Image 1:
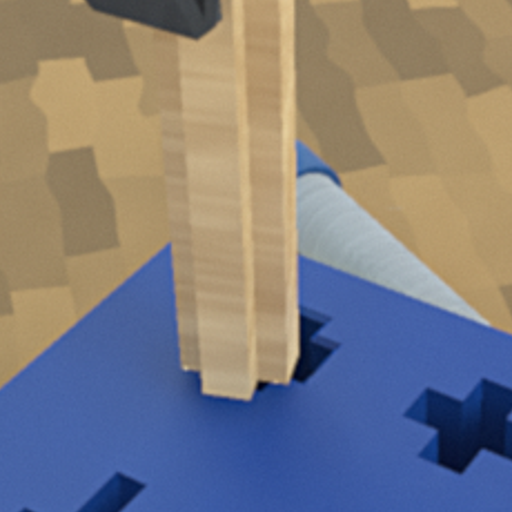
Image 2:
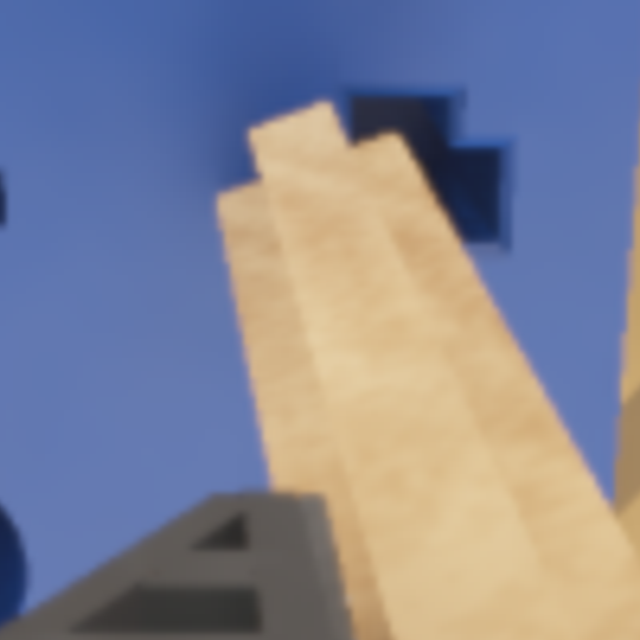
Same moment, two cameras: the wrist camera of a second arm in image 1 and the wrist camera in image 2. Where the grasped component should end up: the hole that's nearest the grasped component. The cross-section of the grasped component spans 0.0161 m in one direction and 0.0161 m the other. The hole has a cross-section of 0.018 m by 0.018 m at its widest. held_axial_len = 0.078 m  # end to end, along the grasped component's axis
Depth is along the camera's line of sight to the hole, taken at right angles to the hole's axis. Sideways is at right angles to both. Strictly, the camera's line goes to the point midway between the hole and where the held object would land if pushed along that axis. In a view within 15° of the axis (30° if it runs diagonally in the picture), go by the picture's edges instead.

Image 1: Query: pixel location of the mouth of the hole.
(269, 342)

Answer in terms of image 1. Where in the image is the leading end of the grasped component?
(240, 366)

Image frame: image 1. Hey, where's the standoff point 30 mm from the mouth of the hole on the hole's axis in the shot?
(256, 179)

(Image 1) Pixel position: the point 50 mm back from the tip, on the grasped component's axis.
(226, 72)

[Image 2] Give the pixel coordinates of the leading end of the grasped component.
(317, 196)

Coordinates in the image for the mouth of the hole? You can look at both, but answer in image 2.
(398, 198)

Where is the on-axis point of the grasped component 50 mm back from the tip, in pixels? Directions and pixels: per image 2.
(437, 520)

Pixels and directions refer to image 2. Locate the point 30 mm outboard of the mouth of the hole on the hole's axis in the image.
(471, 345)

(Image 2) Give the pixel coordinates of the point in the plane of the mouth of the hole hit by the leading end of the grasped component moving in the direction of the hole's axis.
(316, 195)

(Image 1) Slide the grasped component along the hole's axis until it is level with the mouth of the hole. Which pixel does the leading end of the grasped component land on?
(240, 368)

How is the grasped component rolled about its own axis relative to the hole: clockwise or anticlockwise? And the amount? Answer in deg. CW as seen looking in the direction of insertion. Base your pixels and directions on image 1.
anticlockwise, 20.7°

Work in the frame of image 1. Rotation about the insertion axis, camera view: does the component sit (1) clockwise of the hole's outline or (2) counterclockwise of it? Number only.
2

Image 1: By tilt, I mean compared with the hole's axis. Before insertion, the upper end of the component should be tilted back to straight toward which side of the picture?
Left

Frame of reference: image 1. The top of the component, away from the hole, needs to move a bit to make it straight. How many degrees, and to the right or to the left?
2.0° to the left

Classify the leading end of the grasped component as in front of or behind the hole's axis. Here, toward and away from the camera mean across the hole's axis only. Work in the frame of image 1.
in front

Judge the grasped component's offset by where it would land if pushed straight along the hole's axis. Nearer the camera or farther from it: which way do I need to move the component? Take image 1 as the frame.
Farther from it.

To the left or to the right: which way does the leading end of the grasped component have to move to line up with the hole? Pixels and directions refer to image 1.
right

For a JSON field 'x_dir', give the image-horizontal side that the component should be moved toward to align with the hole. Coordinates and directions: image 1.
right

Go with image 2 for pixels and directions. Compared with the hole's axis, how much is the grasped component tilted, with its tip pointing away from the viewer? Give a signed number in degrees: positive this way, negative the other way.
-2.0

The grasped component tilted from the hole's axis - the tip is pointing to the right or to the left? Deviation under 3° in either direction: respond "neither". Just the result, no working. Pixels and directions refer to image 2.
neither

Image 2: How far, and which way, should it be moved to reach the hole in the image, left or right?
6.4 mm right
